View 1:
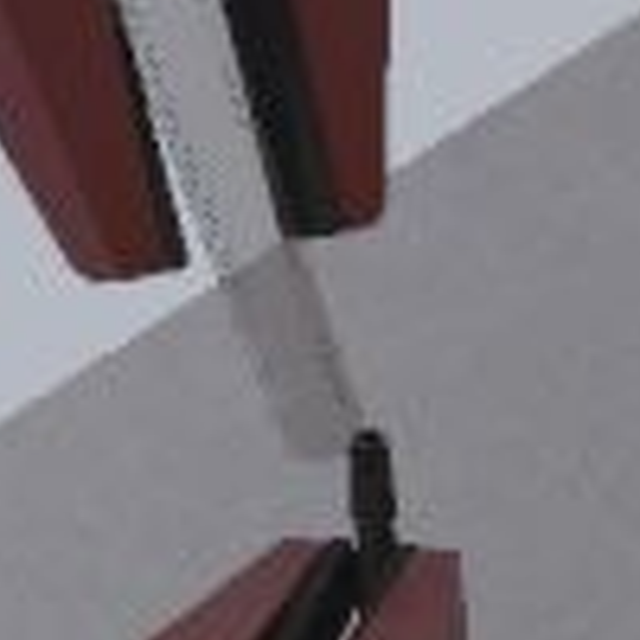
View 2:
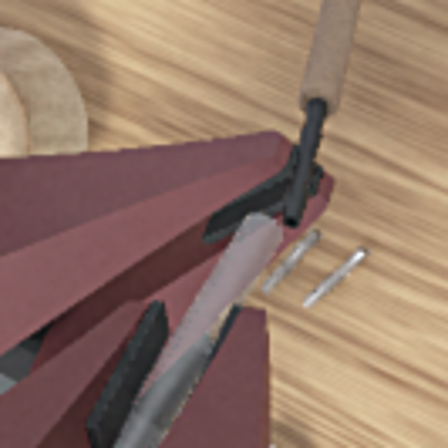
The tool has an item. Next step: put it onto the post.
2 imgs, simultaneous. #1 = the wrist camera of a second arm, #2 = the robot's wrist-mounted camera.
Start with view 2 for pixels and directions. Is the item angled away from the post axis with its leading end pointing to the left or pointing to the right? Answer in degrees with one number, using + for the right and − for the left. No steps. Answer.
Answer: 14.8
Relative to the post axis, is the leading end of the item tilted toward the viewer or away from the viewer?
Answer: toward
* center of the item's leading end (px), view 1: [324, 438]
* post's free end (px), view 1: [367, 437]
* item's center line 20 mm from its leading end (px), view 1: [245, 220]
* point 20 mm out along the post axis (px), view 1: [349, 193]
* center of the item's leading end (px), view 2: [266, 226]
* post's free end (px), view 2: [291, 222]
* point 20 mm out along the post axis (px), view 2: [269, 317]
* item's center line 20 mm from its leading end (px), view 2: [208, 320]
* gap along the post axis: 1.0 mm
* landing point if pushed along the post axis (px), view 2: [267, 221]
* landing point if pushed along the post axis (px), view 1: [325, 450]
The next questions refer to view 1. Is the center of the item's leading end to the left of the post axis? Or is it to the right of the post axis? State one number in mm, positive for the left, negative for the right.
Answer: 3.4
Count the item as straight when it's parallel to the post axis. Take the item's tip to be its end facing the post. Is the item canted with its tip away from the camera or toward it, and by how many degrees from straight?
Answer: Tip away from the camera, 12.4°
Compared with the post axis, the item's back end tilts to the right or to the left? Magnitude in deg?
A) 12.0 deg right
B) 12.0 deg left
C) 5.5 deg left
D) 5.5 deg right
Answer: B
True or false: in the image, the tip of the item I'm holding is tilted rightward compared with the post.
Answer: True
